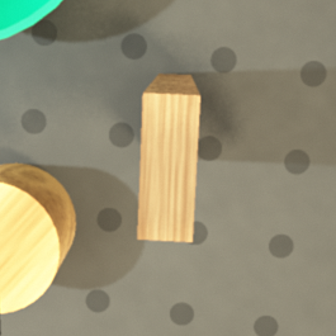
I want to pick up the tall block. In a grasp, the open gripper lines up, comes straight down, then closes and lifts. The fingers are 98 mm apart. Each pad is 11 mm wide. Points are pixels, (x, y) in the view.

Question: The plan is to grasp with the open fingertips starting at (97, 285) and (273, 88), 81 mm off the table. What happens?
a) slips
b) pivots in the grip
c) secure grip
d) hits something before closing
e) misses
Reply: a
